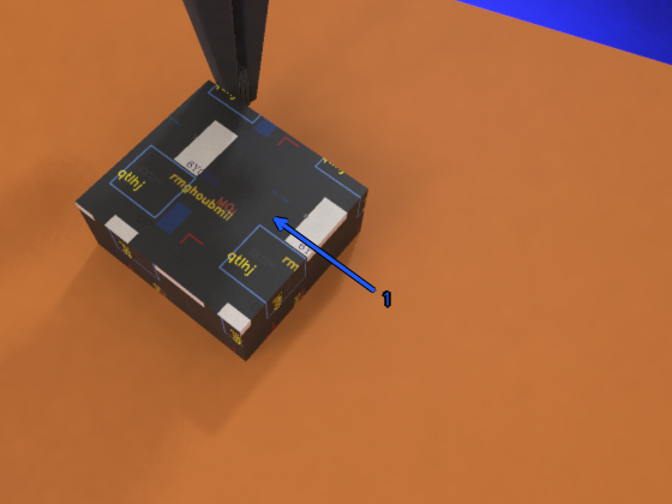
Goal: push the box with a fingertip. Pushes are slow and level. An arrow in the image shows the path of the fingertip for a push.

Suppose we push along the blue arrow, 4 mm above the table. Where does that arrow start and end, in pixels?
From [373, 290] to [276, 219]

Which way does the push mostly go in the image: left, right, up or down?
left

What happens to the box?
It slides, and turns counterclockwise by about 15° (seen from above).
